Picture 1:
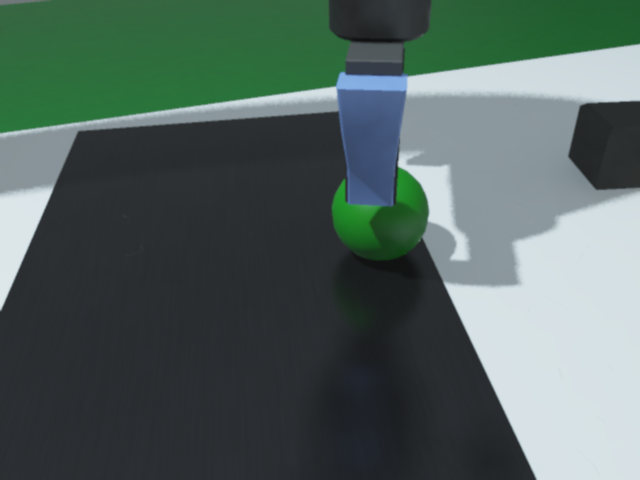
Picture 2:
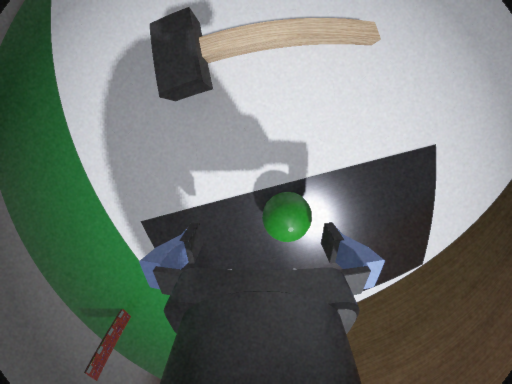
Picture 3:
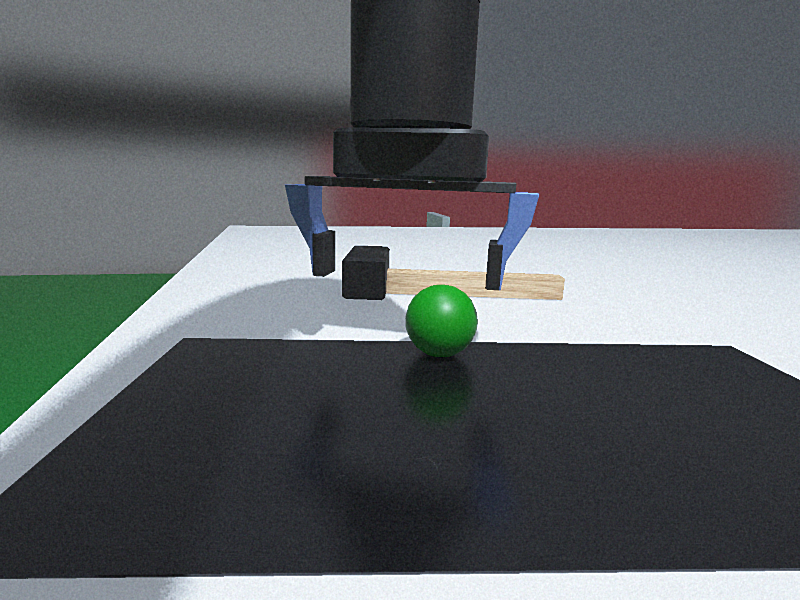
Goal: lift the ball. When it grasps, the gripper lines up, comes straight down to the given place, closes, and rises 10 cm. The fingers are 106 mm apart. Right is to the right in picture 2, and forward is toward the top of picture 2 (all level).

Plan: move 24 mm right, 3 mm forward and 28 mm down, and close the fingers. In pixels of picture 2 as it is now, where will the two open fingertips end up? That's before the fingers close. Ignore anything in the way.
(232, 218) and (337, 216)

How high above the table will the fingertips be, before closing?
24 mm

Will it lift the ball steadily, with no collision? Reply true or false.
true
